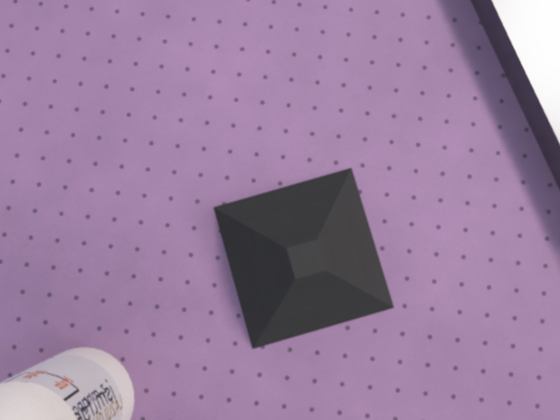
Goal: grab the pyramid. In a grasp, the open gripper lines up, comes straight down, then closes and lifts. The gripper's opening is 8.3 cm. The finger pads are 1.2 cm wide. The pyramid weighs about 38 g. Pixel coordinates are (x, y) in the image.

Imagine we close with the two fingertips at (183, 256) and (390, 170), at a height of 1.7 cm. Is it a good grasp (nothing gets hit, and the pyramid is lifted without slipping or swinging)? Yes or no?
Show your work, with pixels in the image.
Way in: clear.
The fingers overlap it by 0.7 cm from their tips.
They meet a corner or a slope.
That's too steep for friction to hold.
Answer: No
